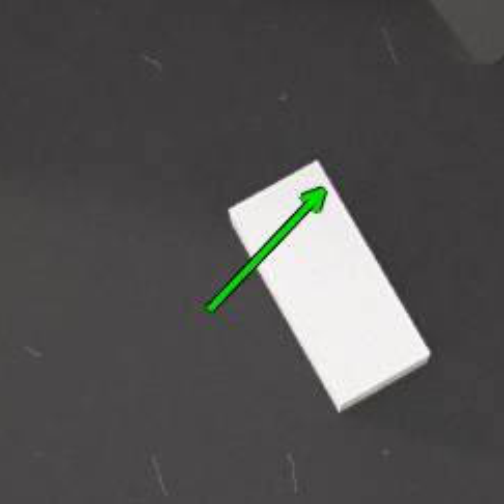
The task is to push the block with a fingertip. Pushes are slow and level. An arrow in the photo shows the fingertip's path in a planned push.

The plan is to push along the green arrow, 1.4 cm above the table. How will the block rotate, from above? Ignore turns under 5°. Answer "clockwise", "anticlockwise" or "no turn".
clockwise
